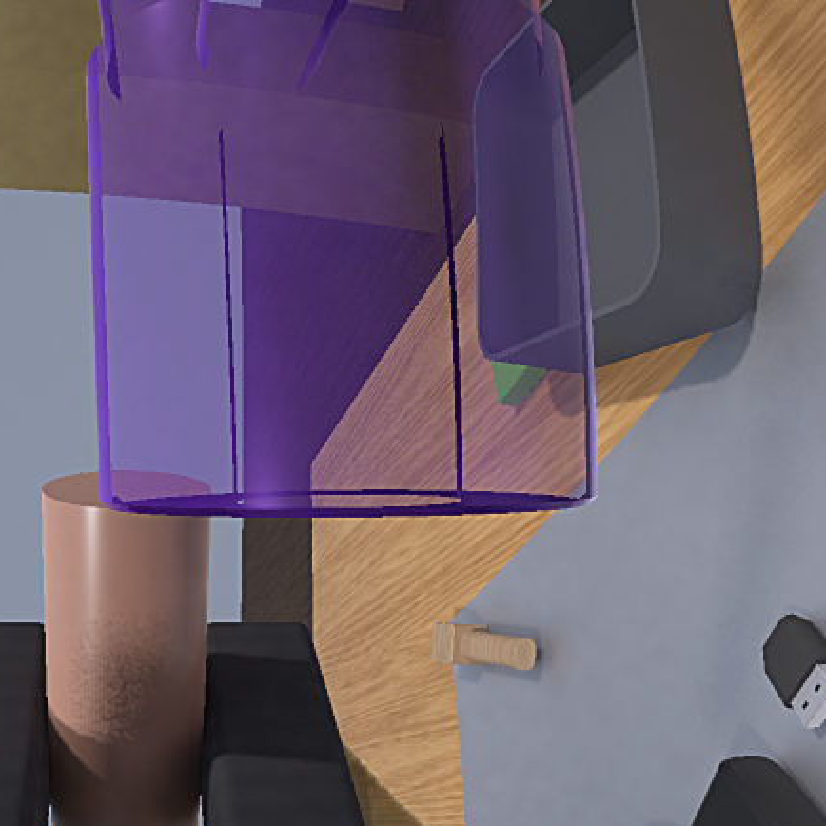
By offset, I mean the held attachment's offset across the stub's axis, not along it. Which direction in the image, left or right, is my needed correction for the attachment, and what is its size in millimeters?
Left, 10.4 mm
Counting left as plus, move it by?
10.4 mm
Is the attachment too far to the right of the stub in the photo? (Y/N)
Y
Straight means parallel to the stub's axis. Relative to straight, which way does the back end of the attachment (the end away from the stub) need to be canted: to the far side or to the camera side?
Camera side
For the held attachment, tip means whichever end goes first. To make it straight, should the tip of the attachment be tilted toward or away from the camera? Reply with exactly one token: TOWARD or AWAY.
AWAY
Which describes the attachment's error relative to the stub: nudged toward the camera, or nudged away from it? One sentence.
It's nudged toward the camera.
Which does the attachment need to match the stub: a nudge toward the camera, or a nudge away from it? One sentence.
It needs a nudge away from the camera.
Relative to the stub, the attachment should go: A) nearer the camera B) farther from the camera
B
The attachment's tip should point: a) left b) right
a
